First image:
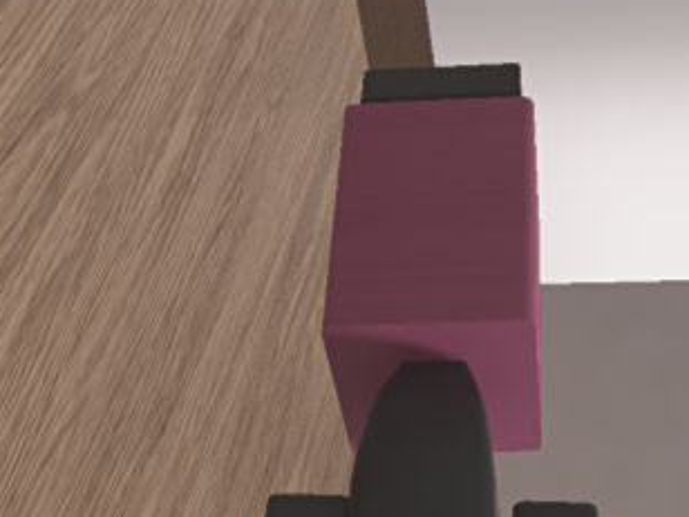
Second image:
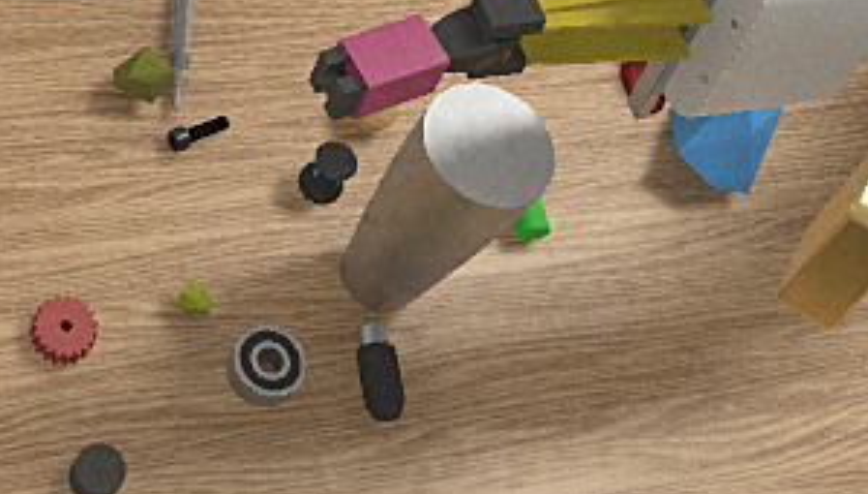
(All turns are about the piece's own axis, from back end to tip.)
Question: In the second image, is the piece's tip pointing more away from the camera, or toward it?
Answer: toward
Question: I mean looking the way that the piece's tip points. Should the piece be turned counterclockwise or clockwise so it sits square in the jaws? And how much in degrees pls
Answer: 5° clockwise
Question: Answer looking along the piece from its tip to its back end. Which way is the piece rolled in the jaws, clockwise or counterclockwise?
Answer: clockwise
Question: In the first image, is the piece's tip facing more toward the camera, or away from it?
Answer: away
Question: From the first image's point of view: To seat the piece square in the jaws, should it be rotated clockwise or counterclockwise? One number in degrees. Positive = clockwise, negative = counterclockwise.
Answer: 5
